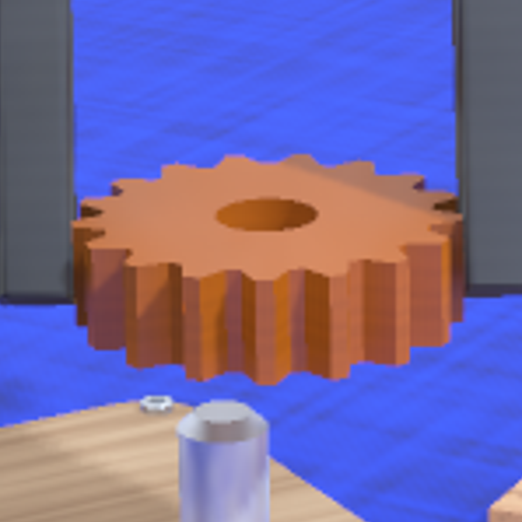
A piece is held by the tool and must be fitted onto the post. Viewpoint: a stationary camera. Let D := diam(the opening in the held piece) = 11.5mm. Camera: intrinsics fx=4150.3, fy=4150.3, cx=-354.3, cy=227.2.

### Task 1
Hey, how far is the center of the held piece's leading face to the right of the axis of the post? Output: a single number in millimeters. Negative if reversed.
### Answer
5

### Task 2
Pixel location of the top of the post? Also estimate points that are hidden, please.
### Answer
(222, 411)

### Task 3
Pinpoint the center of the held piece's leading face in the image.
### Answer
(268, 314)

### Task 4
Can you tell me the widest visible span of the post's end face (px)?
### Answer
58

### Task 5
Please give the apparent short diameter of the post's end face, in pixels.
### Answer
21

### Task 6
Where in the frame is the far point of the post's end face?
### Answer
(222, 400)

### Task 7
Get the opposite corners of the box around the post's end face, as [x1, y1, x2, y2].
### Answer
[193, 400, 251, 421]

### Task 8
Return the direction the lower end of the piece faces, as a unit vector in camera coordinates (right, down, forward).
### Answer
[0.07, 0.94, 0.32]

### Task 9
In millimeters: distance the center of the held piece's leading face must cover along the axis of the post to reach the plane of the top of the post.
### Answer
12 mm

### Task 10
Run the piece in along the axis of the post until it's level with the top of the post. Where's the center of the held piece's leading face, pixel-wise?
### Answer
(270, 412)
